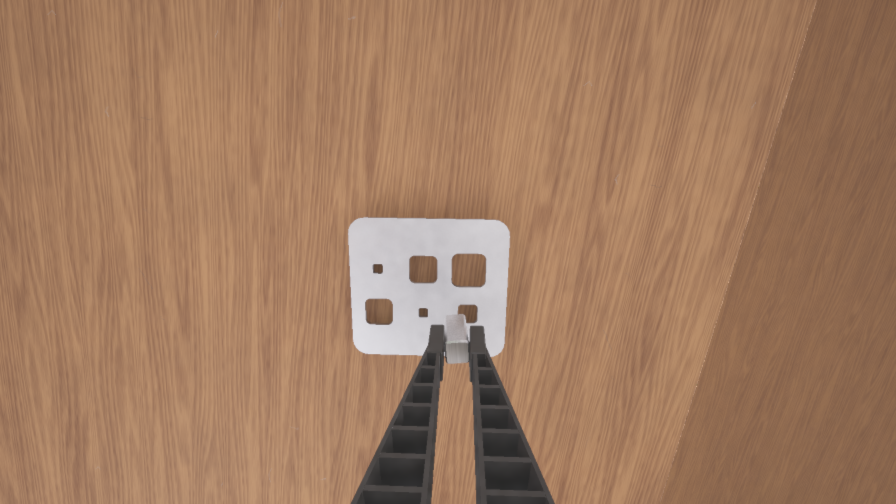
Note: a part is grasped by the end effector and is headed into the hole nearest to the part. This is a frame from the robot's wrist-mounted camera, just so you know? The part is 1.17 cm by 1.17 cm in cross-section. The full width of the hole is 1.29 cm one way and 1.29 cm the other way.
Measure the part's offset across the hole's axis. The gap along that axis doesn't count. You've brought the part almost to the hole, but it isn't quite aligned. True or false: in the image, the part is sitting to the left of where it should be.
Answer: True
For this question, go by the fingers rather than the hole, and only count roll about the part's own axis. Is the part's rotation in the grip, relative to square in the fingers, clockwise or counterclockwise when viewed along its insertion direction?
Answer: Counterclockwise
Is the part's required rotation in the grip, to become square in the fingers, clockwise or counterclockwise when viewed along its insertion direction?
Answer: Clockwise
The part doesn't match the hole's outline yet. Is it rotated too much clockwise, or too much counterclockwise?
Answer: It's rotated too much counterclockwise.
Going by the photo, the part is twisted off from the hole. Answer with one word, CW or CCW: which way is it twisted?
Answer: CCW
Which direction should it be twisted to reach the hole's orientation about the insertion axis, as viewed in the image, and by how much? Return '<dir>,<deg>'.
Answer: clockwise,5.1
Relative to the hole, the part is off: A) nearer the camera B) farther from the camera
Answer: A
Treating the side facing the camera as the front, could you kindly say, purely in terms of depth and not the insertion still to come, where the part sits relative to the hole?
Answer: In front of it
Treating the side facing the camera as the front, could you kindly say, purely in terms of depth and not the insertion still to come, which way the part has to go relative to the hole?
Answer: Toward the back
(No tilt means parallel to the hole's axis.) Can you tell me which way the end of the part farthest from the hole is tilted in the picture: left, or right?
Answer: Right
